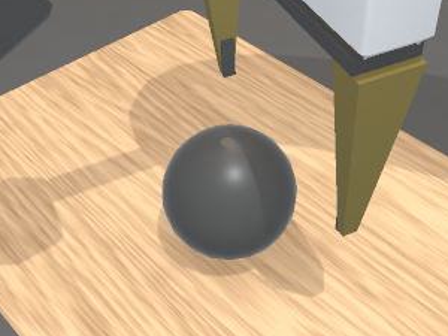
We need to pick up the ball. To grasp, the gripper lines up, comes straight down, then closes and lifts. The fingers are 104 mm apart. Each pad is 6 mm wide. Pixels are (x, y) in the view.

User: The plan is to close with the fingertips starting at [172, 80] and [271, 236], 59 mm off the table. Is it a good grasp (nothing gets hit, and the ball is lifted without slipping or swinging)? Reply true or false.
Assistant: false
